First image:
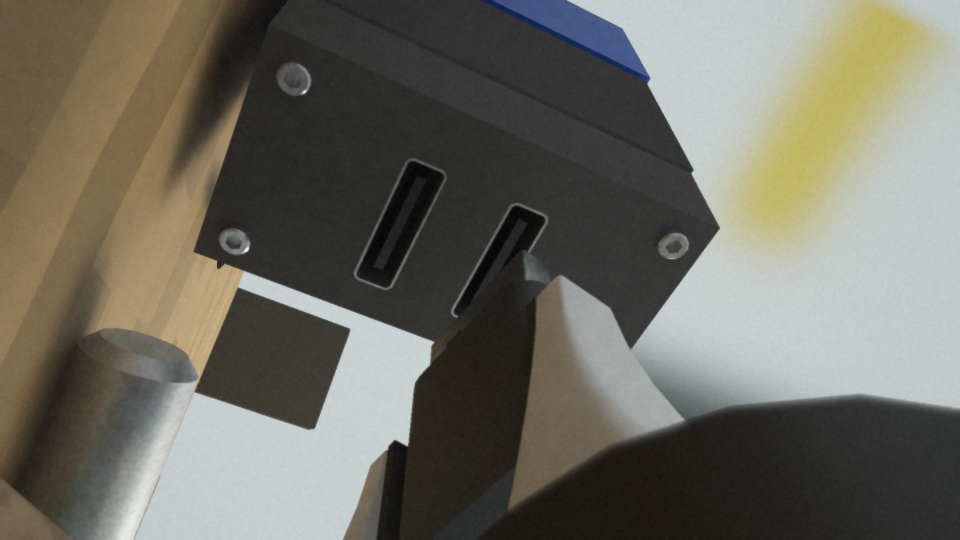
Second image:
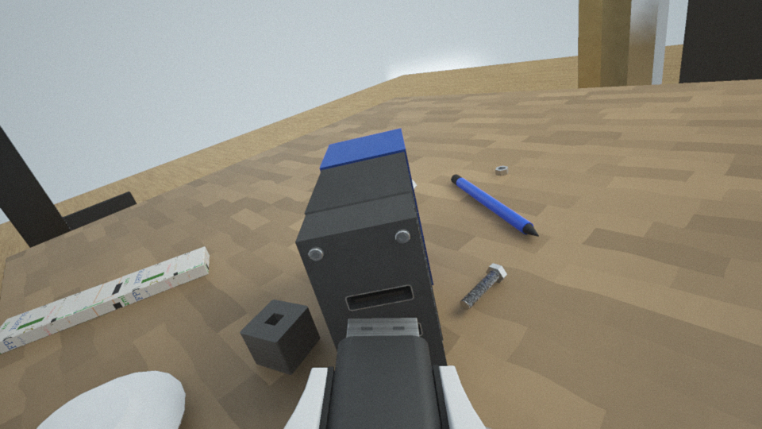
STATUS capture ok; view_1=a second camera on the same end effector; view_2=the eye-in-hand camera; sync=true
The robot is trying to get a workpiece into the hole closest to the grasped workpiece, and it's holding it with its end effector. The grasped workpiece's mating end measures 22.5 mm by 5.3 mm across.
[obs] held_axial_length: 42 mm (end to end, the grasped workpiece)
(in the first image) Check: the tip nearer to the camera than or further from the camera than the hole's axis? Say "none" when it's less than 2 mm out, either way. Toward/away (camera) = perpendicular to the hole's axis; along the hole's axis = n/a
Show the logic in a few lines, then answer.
The first image: tip at [488, 307], hole at [497, 267]
The second image: tip at [382, 323], hole at [379, 298]
Let g be the gap along the axis, d the offset away from the first image's camera, and s the offset to the right in the first image
s ≈ -1.8 mm
In the first image it looks 5.9 mm out along the axis: 0.53 g + 0.85 d + 0.01 s = 5.9
In the second image it looks 8.3 mm out along the axis: 0.62 g - 0.51 d - 0.59 s = 8.3
Solving: g = 11.5 mm, d = -0.2 mm
So: none
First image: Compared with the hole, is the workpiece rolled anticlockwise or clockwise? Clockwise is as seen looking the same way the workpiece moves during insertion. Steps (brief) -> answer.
Across its tip, its midline runs from [474, 298] to [501, 316]
Matched to the hole, that would run from [472, 301] to [503, 313]
So it's rolled about 12° clockwise
So: clockwise
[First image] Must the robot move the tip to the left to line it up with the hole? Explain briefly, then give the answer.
Tip at [488, 307], hole at [497, 267]
Gap along the axis ≈ 11.5 mm
Pushed straight in, it lands at [487, 266]
Its miss has a component of 10.8 px to the left
Scale that way ≈ 6.15 px/mm
Offset = 10.8 / 6.15 = 1.8 mm
So: no
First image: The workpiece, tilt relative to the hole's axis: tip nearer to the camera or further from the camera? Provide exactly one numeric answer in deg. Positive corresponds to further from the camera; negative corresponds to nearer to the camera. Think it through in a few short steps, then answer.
Tip at [488, 307]
30 mm back along its center line: [491, 453]
If it were straight, that would be at [491, 453]
The difference has a component of 0.0 px further from the camera
At about 6.08 px/mm, that's 0.0 / 6.08 = 0.0 mm
Its back end leans asin(0.0 / 30) = 0° that way
So: 0
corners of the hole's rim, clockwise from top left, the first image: [513, 203], [547, 217], [483, 325], [451, 313]
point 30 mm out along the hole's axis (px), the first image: [503, 390]
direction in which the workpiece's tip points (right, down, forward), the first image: [0.00, -0.54, 0.84]
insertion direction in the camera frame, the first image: [0.00, -0.54, 0.84]
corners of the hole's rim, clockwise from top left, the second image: [345, 297], [410, 285], [413, 298], [350, 310]
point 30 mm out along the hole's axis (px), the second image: [379, 365]
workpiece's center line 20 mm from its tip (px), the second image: [383, 373]
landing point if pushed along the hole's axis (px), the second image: [382, 301]
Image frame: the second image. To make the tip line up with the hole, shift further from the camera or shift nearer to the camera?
nearer
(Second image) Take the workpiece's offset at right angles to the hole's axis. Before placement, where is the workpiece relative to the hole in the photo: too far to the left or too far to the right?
It's too far to the right.
